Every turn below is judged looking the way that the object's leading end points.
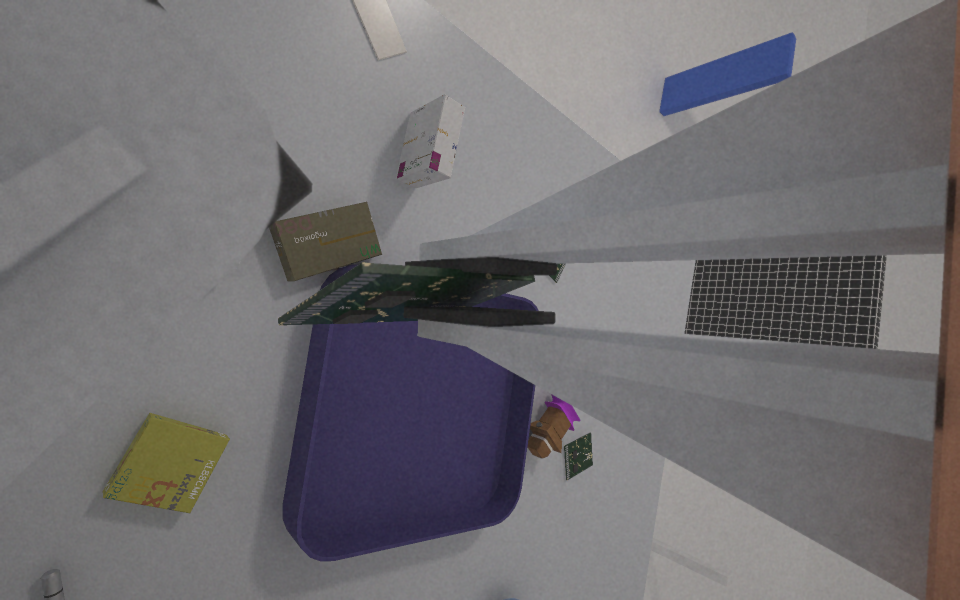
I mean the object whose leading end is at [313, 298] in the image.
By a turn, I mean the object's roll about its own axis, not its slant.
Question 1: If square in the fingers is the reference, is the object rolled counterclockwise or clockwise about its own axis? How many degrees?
clockwise, 17°

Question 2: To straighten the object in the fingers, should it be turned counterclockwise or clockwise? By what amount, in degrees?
counterclockwise, 17°
